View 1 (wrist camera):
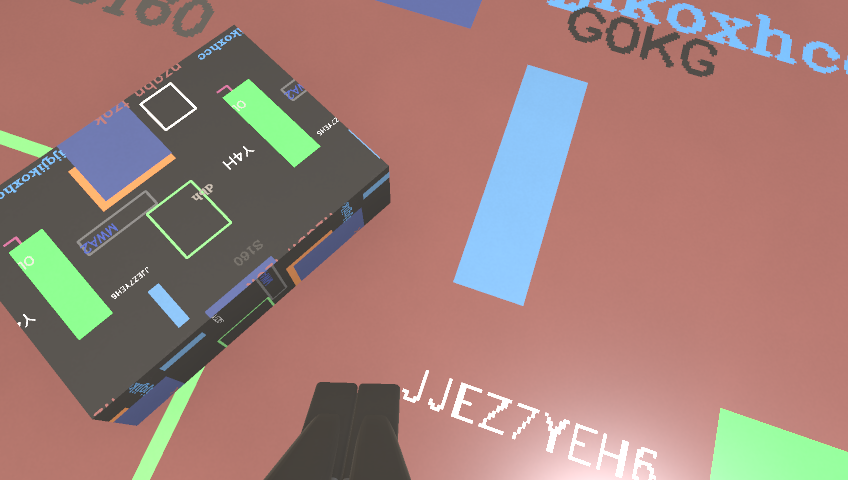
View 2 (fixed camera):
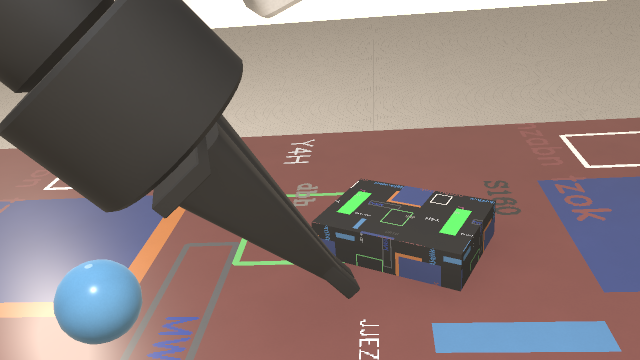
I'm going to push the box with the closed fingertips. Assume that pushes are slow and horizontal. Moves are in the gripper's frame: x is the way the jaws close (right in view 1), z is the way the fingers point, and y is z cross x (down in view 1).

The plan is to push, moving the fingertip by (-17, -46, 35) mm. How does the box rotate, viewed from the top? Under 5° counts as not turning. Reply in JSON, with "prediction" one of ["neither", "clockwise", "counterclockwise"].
{"prediction": "counterclockwise"}

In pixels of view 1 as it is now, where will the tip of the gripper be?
(305, 158)

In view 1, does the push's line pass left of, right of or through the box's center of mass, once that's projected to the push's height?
Right of it

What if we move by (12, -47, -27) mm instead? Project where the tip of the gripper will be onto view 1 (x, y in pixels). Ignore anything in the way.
(424, 219)
